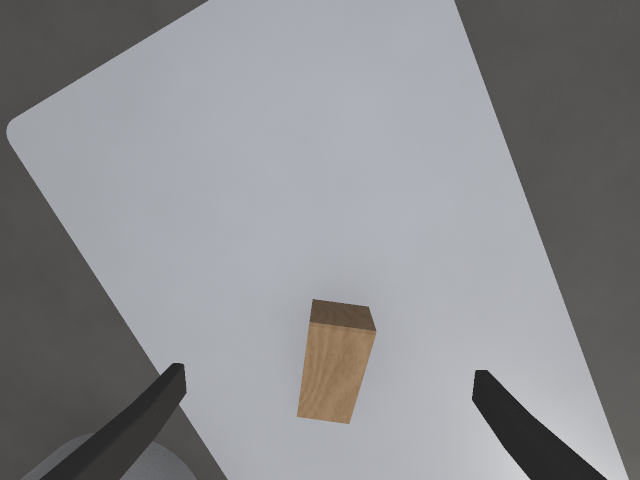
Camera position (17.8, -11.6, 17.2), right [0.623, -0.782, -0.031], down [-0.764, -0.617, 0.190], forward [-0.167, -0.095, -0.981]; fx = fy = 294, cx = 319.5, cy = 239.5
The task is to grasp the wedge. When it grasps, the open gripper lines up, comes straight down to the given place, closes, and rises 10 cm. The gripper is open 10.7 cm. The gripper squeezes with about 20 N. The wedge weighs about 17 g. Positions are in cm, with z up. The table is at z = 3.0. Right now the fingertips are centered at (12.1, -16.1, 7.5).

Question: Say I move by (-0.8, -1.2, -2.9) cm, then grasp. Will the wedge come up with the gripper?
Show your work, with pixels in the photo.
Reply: Open fingertips: (226, 364) and (450, 369)
Their height above the table: 1.6 cm
Way in: clear.
The fingers overlap it by 0.4 cm from their tips.
Width at the pads: 2.9 cm
Once gripped, the pads press on it about 15° from head-on.
Weight: about 17 g
Center of mass: (334, 356), 0.2 cm horizontally from the middle of where it's gripped
The pads can hold that.
Answer: Yes

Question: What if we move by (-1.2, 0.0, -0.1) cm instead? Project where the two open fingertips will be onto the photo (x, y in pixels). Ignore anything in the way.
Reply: (170, 397) and (450, 404)

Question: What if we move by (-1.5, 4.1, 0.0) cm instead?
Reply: (71, 343) and (359, 349)

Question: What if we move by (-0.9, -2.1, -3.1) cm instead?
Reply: (241, 374) and (461, 379)

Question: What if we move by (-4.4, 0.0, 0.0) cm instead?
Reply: (125, 453) and (393, 462)

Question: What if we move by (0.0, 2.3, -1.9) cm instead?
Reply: (162, 319) and (411, 324)

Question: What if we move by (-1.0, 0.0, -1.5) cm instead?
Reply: (189, 371) and (440, 377)
